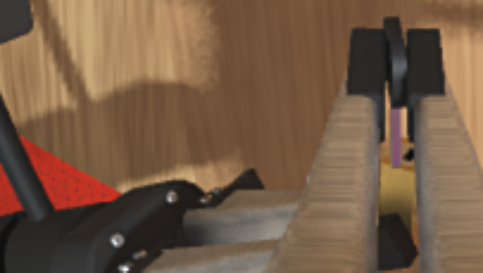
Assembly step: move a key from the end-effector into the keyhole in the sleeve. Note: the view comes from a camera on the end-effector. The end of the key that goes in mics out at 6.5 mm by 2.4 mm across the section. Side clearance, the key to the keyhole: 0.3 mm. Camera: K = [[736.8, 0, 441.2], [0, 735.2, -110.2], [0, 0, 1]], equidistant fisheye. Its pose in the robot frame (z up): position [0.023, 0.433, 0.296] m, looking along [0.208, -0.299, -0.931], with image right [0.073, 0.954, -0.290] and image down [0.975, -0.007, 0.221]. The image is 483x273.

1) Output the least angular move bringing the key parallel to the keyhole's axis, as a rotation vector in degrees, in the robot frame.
[-2, -12, 0]
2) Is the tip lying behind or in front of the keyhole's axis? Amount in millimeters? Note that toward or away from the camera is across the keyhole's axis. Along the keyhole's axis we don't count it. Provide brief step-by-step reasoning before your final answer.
Tip at (395, 165), keyhole at (410, 154)
Gap along the axis ≈ 0.5 mm
Pushed straight in, it lands at (395, 167)
Its miss has a component of 14.1 px toward the viewer
Scale that way ≈ 1.94 px/mm
Offset = 14.1 / 1.94 = 7.3 mm
=> In front, 7.3 mm
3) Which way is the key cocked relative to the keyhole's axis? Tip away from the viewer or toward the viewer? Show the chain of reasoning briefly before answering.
If it were straight, the key would be seen about 56° from end-on
It's seen about 44° from end-on
Its rear end leans 56 - 44 = 12° toward the viewer, so its tip points away from the viewer
=> Away
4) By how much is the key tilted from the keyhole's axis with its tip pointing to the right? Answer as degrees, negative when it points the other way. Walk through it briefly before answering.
Tip at (395, 165)
30 mm back along its center line: (394, 83)
If it were straight, that would be at (404, 71)
The difference has a component of 8.0 px to the left
At about 3.93 px/mm, that's 8.0 / 3.93 = 2.0 mm
Its rear end leans asin(2.0 / 30) = 4° that way, so its tip points to the right
=> 4
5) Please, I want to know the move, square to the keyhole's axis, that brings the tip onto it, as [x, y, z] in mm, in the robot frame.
[0.7, 1.7, -8.1]
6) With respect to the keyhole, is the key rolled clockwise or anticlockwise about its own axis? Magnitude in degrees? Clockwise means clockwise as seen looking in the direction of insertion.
Can't tell exactly from this view: probably between 15° anticlockwise and 61° anticlockwise. I'd look again from closer, or from another side.
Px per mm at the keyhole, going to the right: 3.5
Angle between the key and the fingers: 90°
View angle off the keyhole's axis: 57°
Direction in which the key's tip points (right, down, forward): [-0.03, 0.91, 0.41]
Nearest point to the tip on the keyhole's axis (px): (410, 153)
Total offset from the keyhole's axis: 8.3 mm
